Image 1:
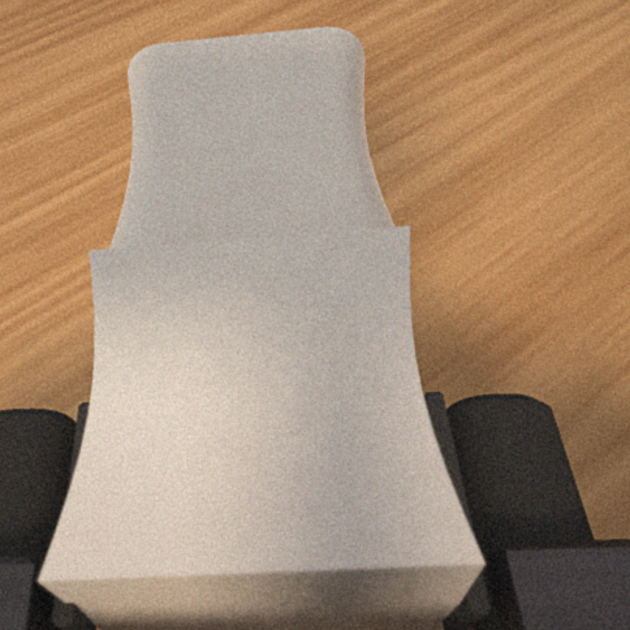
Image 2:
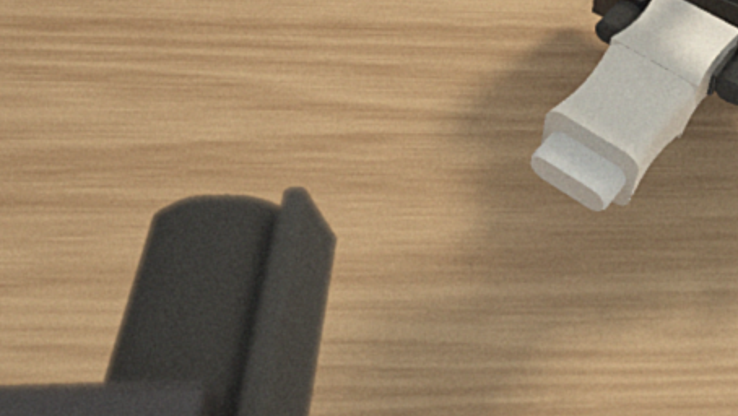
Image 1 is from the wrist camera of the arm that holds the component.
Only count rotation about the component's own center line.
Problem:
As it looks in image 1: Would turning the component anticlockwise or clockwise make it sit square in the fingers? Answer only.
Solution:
clockwise
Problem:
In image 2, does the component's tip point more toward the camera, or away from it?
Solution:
toward
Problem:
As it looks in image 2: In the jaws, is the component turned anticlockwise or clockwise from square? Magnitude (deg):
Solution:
clockwise, 4°
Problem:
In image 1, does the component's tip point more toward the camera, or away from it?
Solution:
away
